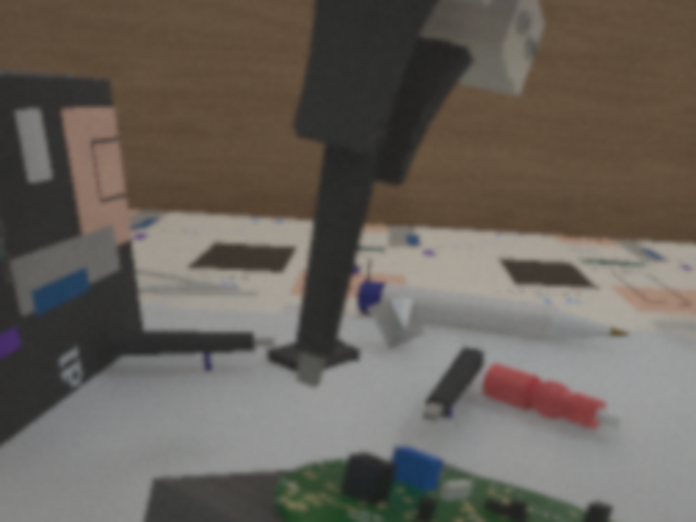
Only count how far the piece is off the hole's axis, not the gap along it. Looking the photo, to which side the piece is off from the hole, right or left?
Left
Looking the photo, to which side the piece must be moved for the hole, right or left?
Right
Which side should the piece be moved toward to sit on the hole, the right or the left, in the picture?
right
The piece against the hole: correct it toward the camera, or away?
toward the camera
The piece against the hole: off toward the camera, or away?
away
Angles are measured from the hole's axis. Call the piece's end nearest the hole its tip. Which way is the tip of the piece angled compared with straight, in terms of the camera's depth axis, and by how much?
Away from the camera, 11°
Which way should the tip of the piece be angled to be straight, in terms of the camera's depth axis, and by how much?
Toward the camera, 11°
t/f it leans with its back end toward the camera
true
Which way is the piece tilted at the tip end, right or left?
Right
